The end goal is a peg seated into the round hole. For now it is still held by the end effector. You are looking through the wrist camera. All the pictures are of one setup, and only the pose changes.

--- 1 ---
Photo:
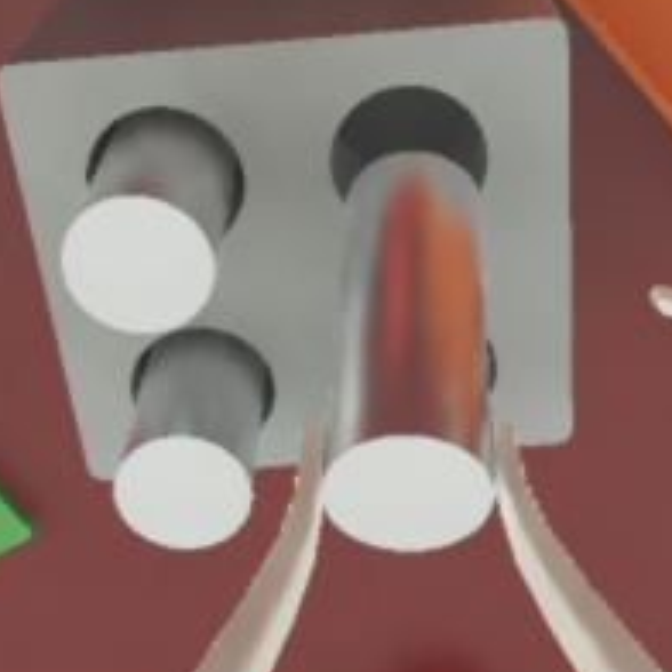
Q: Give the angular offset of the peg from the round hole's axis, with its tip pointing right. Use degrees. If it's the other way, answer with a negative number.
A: 4

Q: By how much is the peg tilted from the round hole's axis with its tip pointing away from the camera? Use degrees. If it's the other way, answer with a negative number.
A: -13

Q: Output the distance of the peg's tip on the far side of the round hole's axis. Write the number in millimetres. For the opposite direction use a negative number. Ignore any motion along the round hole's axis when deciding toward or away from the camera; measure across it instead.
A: 5.4

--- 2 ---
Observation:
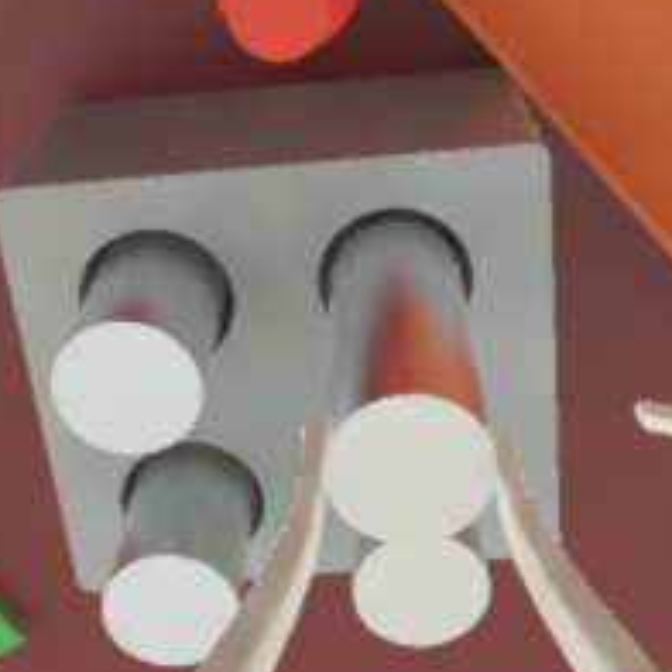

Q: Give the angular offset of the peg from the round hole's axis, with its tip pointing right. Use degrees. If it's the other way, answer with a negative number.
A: 0

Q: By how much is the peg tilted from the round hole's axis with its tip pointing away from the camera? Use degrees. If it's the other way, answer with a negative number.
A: 0

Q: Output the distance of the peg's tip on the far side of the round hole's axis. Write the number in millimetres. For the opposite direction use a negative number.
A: 0.0

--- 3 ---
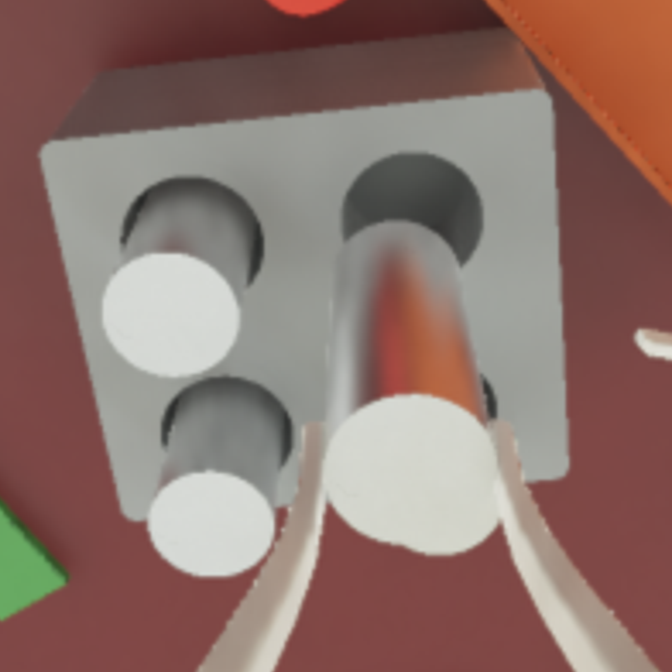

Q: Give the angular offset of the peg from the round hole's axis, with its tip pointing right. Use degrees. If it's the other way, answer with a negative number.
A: 0

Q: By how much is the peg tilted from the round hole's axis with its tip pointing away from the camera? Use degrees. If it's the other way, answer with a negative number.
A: 0

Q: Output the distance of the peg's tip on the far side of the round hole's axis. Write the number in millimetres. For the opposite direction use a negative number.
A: 2.7

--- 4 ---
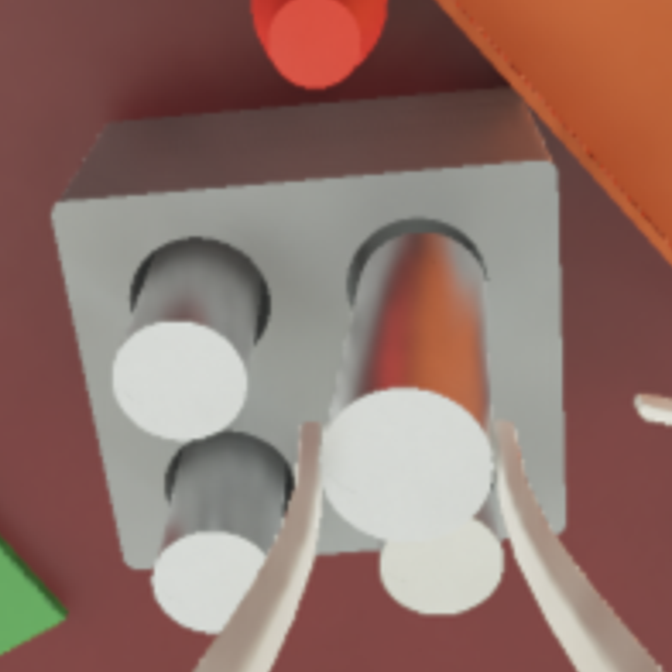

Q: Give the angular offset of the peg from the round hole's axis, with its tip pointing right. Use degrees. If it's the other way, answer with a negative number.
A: 4

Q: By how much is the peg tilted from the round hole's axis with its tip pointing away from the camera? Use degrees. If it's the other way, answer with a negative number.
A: 3

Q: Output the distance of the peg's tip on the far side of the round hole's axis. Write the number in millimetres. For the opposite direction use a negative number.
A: -7.5

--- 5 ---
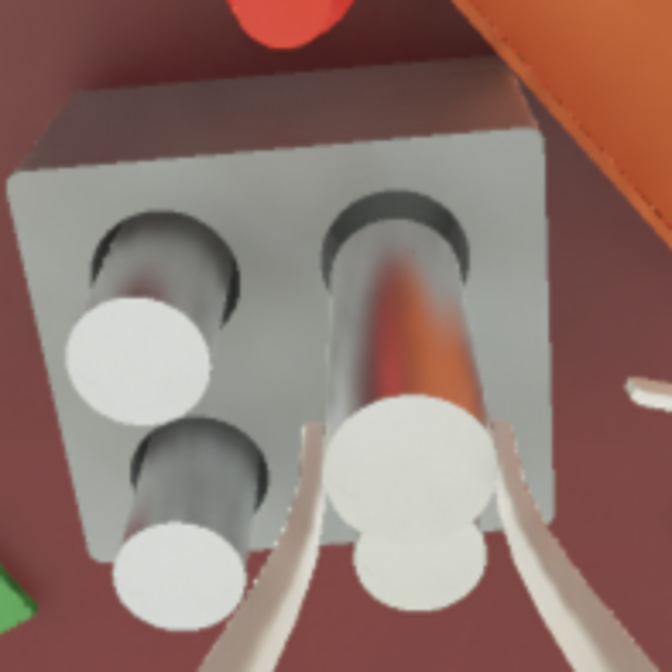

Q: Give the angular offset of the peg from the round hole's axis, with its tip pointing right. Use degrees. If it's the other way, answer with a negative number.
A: 0

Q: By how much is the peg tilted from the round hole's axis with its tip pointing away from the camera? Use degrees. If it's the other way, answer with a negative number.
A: 0

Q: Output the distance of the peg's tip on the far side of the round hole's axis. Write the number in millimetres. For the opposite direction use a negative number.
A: -0.5
